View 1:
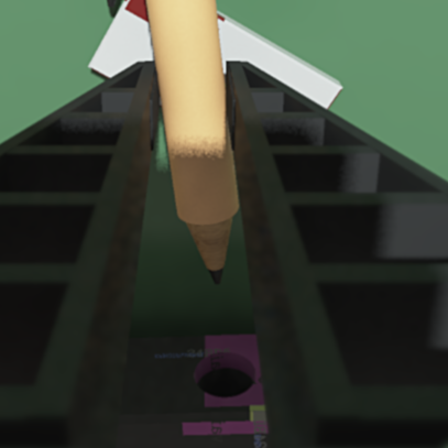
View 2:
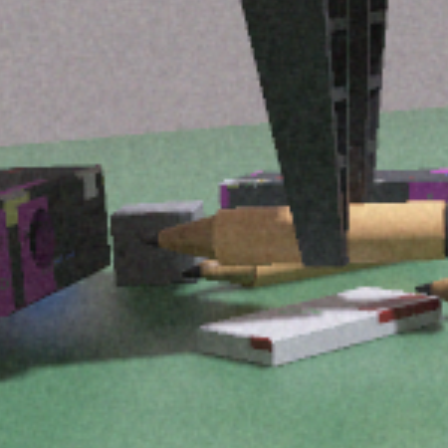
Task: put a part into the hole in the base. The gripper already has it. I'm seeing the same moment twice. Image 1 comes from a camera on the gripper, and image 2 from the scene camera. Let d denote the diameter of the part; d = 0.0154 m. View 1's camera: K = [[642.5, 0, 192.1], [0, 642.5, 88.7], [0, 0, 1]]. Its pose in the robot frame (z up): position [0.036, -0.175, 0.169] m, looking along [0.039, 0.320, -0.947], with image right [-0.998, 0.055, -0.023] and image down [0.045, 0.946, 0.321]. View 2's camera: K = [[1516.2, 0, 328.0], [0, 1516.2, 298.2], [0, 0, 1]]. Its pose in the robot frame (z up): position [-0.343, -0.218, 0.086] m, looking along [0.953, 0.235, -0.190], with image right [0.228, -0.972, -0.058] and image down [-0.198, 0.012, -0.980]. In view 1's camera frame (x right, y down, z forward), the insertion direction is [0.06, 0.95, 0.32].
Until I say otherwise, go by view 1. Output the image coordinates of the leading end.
[217, 282]

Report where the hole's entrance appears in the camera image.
[225, 373]

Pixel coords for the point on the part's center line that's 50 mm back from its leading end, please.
[194, 103]

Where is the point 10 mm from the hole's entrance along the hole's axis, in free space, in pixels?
[223, 343]

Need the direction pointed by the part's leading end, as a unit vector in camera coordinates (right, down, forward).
[0.12, 0.94, 0.31]

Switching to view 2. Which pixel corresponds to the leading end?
[141, 240]

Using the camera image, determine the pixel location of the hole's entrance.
[42, 238]

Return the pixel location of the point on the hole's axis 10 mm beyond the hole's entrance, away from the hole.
[76, 237]

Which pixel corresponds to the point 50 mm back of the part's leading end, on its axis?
[324, 234]

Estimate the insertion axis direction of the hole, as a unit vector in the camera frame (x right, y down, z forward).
[-0.97, 0.01, 0.23]

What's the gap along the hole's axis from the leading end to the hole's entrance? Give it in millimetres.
28.3 mm

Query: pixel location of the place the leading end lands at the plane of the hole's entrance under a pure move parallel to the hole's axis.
[43, 242]

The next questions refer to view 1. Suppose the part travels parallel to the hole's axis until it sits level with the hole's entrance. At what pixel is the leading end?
[222, 370]

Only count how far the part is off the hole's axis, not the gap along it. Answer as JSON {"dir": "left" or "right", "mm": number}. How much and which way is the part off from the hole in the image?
{"dir": "left", "mm": 0.8}

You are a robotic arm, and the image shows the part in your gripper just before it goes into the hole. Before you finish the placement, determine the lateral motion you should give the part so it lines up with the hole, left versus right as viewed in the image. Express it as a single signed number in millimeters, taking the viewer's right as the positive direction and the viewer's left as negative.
+0.8 mm

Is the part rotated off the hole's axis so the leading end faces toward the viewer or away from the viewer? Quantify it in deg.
Toward, 0.1°

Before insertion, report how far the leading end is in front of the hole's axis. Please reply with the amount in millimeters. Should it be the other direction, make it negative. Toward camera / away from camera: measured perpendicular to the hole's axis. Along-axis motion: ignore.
-1.2

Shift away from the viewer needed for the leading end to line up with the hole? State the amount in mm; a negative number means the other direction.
-1.2

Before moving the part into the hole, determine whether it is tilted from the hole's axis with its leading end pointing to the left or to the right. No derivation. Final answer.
Right

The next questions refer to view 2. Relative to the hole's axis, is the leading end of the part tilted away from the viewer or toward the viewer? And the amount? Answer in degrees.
Toward, 3.8°

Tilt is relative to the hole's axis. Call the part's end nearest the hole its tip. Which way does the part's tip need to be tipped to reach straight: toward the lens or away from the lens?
Away from the lens, by 3.8°.
